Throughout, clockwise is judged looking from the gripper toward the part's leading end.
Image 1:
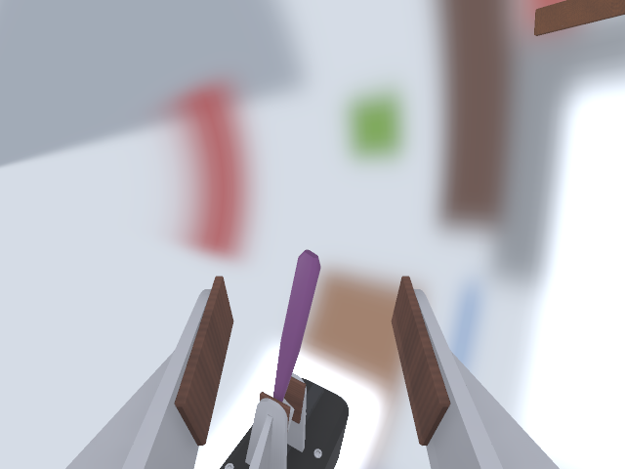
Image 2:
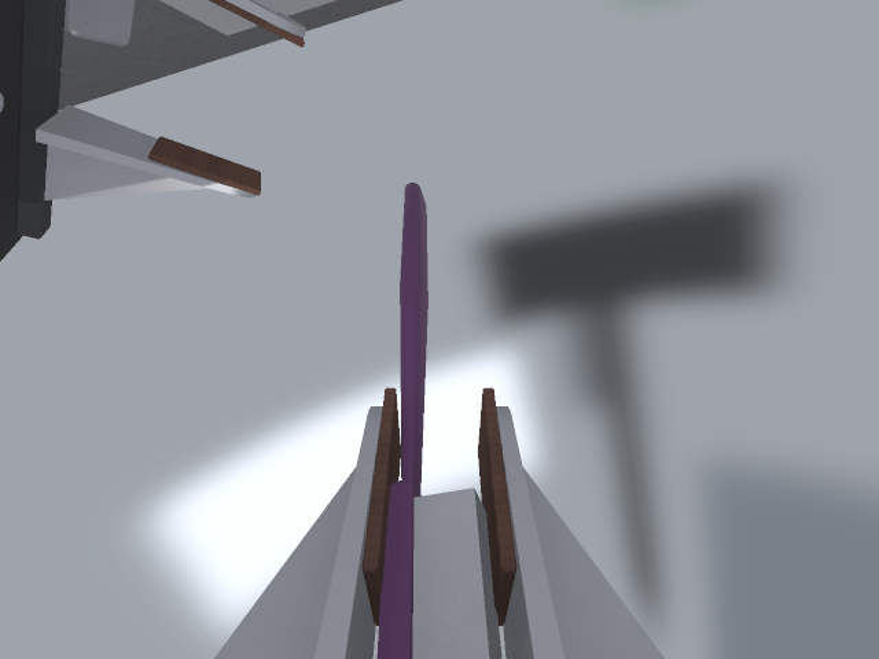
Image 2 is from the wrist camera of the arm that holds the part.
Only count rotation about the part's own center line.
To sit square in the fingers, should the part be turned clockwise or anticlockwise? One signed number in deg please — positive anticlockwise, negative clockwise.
-15.7

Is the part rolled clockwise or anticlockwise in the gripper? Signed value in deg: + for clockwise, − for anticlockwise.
-15.7
